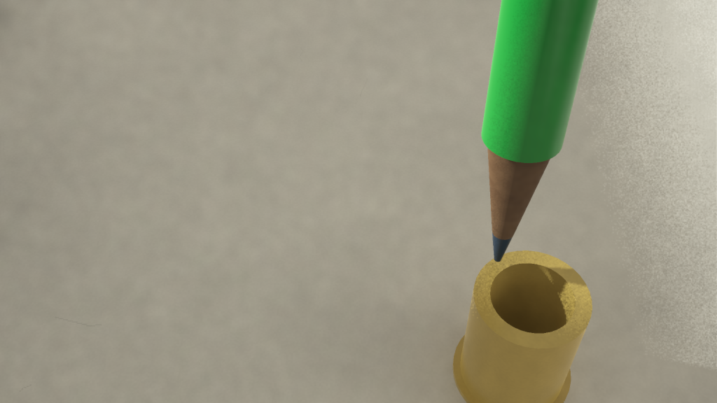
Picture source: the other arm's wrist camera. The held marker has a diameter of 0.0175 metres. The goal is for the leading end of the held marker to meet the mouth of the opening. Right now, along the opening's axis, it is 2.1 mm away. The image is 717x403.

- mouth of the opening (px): (532, 297)
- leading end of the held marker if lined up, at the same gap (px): (533, 292)
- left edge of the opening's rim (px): (491, 286)
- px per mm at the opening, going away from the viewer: 3.3
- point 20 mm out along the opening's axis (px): (547, 246)
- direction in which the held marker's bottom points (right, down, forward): [-0.01, 0.74, 0.68]
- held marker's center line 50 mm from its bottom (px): (530, 92)
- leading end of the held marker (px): (497, 259)

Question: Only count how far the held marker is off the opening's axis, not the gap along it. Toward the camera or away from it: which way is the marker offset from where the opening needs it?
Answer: Away

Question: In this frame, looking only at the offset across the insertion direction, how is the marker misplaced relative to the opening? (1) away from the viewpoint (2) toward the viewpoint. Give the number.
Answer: 1

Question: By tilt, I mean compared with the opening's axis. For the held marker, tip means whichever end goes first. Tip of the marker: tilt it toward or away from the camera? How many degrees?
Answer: Away, 6°

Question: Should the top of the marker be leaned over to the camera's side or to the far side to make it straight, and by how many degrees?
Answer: To the camera's side, 6 degrees.
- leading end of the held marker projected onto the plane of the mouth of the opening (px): (496, 264)
